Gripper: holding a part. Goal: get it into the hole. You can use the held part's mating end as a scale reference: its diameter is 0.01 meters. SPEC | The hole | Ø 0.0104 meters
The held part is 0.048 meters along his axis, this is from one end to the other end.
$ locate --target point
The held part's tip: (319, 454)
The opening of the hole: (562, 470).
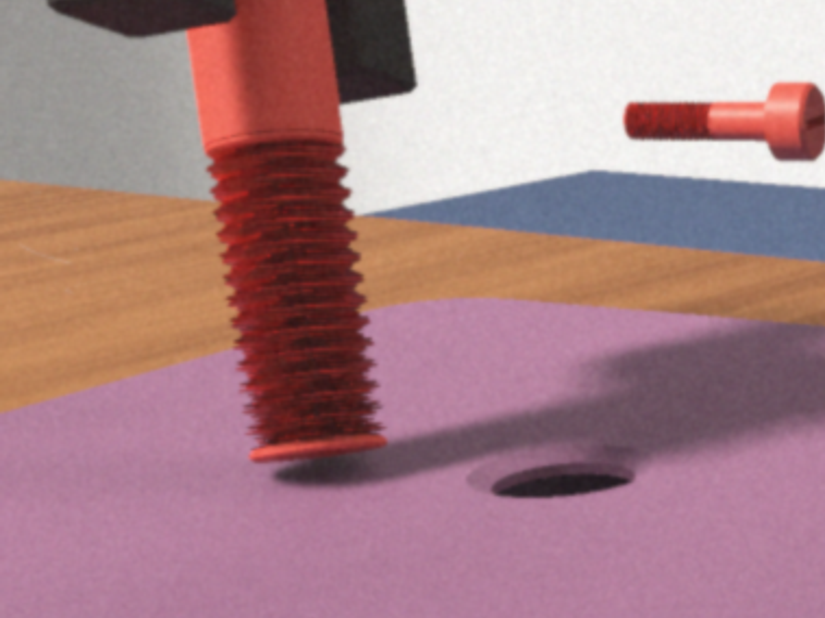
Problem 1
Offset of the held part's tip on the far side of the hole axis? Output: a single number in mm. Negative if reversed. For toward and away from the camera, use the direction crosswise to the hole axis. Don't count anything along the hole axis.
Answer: 6.0
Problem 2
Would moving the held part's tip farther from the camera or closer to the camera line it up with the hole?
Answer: closer
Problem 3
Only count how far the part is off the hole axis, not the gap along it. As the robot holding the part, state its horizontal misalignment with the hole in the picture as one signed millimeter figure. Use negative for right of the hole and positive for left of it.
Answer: +16.7 mm
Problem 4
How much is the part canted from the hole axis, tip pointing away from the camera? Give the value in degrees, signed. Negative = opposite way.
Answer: -18
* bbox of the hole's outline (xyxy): [489, 450, 635, 491]
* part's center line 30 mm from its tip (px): (261, 50)
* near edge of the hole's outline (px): (568, 489)
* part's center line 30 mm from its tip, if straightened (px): (263, 39)
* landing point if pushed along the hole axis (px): (322, 474)
